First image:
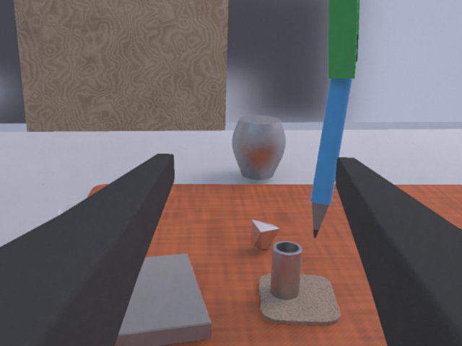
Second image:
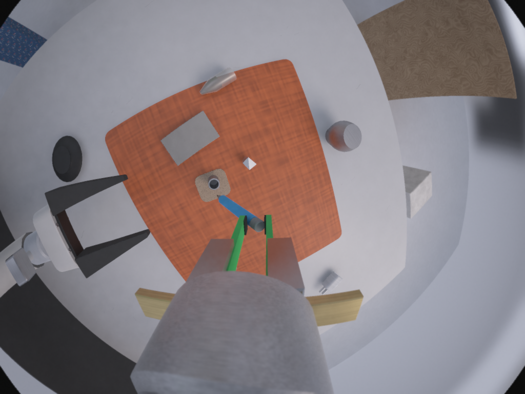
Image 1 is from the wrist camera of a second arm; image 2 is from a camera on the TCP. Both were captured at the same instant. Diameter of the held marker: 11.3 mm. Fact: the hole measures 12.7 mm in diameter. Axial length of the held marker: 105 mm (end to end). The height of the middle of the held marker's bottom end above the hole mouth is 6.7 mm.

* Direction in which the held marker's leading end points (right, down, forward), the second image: [-0.56, -0.27, 0.79]
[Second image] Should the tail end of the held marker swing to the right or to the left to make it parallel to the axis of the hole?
Left
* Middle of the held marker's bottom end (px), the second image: (217, 195)
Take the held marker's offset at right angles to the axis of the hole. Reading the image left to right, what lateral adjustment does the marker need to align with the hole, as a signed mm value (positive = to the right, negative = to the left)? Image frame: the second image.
-3.1 mm
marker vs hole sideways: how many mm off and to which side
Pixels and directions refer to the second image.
3.1 mm, right
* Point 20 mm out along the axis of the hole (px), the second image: (214, 187)
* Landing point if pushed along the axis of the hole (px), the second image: (216, 194)
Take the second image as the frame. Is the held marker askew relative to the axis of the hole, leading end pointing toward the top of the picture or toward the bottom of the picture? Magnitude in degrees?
3° up
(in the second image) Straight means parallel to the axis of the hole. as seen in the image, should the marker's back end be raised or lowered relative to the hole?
it should be raised.
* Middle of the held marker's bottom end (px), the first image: (314, 237)
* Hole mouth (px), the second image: (214, 184)
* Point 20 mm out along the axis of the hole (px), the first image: (289, 213)
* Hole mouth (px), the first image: (287, 247)
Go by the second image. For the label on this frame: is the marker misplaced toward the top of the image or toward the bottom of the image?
Bottom
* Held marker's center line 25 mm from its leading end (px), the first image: (322, 192)
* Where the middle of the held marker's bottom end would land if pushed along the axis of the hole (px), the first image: (313, 249)
